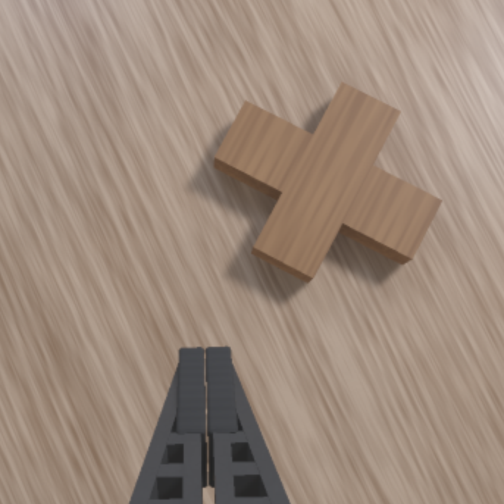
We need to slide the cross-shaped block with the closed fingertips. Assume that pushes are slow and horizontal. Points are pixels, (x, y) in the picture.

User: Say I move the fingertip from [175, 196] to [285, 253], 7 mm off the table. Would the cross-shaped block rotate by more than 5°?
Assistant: Yes

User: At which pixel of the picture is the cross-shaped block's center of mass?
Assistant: [324, 183]

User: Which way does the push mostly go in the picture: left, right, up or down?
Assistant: right
